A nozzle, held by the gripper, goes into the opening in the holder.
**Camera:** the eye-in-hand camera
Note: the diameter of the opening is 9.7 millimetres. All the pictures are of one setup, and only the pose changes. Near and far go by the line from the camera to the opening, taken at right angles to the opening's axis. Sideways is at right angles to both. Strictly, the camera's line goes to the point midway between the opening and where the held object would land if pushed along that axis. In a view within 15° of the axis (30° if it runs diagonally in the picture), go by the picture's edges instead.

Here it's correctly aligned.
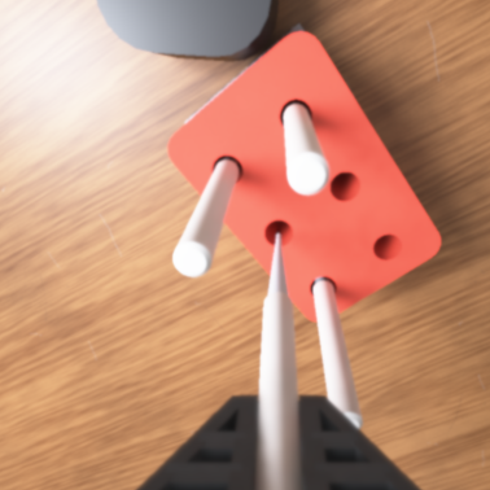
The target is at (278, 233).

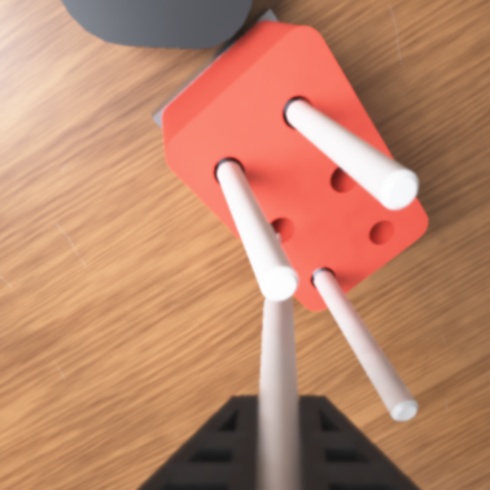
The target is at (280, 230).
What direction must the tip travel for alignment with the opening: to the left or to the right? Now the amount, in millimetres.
1 mm right

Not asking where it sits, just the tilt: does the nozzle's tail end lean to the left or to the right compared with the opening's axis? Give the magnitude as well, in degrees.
10.6° left

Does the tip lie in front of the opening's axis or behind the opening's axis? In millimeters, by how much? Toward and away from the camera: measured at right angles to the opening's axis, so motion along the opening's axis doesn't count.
1 mm behind

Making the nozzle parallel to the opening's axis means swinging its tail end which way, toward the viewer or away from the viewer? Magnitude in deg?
9.6° away

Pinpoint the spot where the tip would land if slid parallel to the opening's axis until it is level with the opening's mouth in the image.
(278, 234)

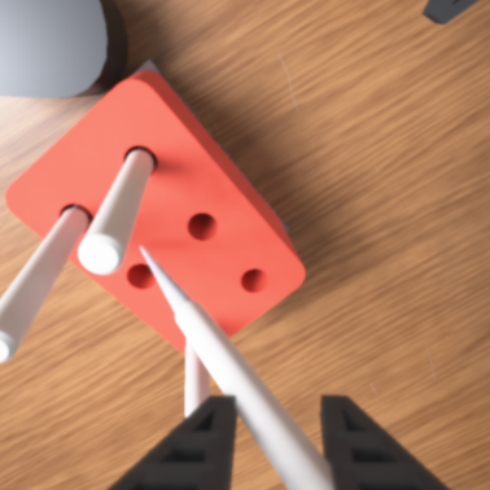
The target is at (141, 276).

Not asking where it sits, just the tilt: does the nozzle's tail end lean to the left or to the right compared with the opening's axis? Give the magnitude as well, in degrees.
18.9° right

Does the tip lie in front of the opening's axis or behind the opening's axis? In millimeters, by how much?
11 mm in front

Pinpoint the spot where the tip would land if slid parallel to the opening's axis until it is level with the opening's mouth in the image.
(142, 244)

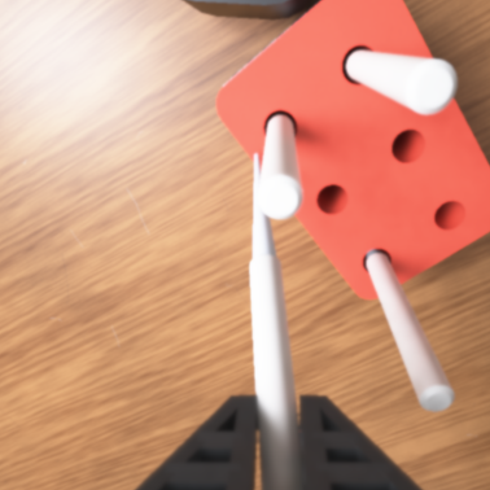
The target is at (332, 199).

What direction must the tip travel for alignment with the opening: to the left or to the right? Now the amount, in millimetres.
21 mm right

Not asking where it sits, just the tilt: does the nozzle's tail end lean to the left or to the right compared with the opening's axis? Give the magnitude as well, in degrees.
1.9° right

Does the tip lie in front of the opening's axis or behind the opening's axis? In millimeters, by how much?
16 mm in front

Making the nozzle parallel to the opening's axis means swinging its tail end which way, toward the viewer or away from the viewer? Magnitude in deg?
21.2° toward

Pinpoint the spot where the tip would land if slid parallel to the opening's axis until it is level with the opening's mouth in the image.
(256, 154)

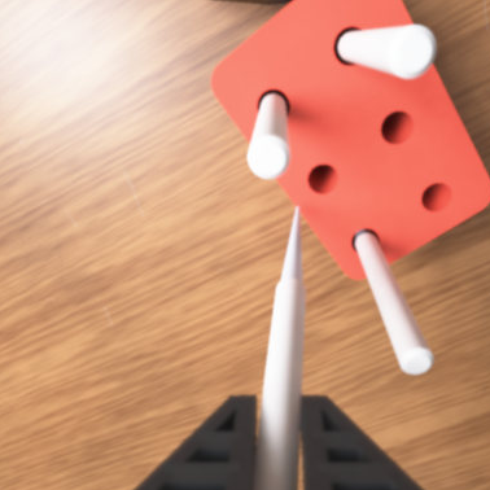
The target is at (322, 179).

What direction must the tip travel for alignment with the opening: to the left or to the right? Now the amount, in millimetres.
9 mm right

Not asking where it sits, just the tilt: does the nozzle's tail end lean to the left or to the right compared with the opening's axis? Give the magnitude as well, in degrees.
5.8° left

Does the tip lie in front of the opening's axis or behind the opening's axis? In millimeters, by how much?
6 mm behind

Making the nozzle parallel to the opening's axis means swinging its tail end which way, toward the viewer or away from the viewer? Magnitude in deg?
6.1° toward

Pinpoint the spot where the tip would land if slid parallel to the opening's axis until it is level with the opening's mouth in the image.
(297, 205)
